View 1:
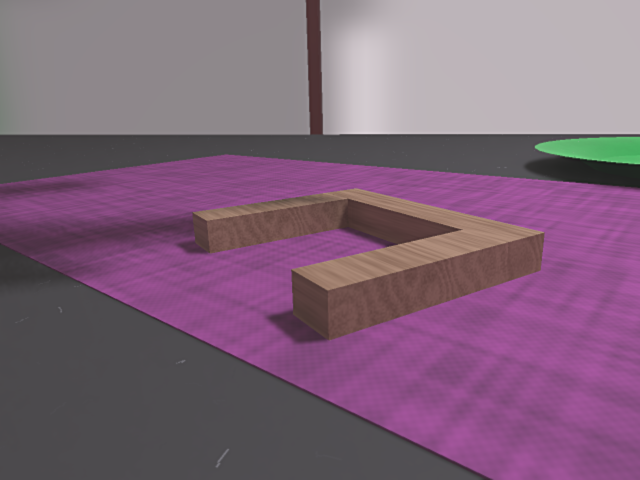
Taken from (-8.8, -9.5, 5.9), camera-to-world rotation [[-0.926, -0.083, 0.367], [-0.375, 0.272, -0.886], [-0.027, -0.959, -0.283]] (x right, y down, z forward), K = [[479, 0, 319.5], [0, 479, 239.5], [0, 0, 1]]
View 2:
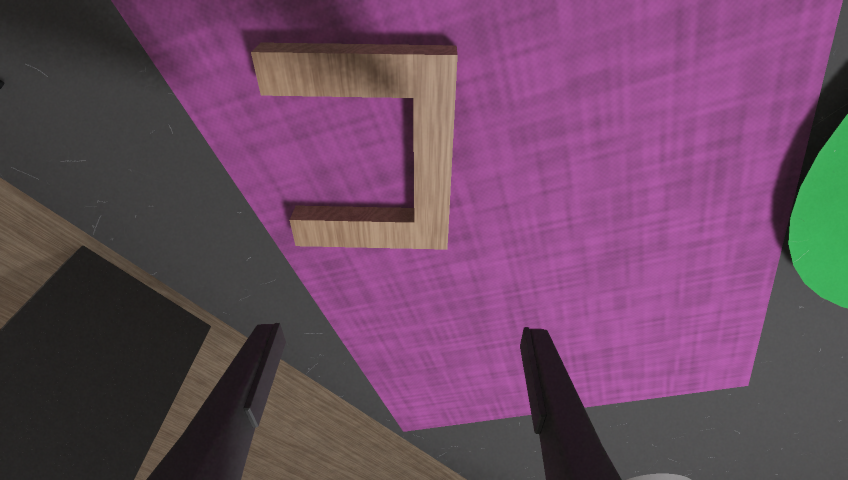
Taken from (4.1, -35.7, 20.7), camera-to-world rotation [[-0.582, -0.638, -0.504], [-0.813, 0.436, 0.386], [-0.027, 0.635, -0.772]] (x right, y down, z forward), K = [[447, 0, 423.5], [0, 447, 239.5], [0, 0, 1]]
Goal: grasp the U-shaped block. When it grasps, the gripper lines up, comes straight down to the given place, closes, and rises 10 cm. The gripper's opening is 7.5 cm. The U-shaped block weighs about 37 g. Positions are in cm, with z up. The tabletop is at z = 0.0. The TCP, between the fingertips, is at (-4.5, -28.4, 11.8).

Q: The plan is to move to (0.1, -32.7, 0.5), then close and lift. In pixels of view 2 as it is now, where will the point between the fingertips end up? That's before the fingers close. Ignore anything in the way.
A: (434, 27)

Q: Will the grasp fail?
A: Yes
